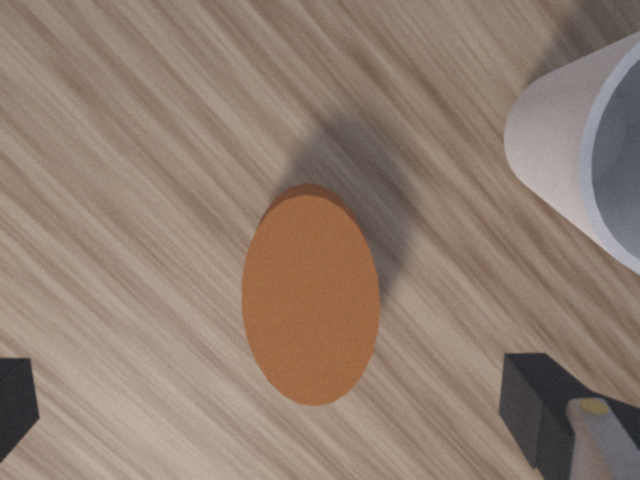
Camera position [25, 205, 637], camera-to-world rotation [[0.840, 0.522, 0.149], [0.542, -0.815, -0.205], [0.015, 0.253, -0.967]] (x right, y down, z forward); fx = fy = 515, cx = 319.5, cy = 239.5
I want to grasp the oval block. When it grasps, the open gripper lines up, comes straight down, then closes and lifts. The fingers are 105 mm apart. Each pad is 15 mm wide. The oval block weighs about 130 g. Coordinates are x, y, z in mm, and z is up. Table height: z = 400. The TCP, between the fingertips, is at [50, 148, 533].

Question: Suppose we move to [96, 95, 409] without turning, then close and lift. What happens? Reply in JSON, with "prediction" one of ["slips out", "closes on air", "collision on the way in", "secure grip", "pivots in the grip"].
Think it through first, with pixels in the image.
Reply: Open fingertips: [205, 382] and [418, 379]
Their height above the table: 9 mm
Way in: clear.
The fingers overlap it by 24 mm from their tips.
They meet a corner or a slope.
That's too steep for friction to hold.
Answer: {"prediction": "slips out"}
